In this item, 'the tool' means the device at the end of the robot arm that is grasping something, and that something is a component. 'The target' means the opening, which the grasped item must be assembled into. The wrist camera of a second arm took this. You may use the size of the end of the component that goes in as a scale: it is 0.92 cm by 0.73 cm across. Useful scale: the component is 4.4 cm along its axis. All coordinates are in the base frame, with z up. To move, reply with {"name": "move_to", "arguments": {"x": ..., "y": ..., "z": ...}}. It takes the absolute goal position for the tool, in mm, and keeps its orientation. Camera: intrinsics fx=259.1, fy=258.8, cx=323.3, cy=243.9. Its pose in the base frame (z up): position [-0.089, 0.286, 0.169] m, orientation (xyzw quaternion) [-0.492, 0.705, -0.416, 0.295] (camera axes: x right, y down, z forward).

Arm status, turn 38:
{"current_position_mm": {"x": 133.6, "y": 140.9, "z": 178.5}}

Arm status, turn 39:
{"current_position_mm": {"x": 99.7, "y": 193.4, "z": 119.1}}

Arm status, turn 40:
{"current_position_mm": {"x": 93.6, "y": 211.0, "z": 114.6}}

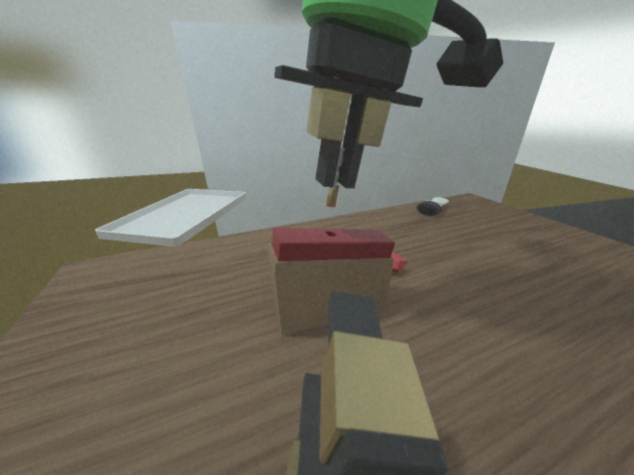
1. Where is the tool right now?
{"x": 93.6, "y": 211.0, "z": 114.6}
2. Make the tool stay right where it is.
{"name": "move_to", "arguments": {"x": 93.6, "y": 211.0, "z": 114.6}}
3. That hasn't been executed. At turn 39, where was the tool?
{"x": 99.7, "y": 193.4, "z": 119.1}
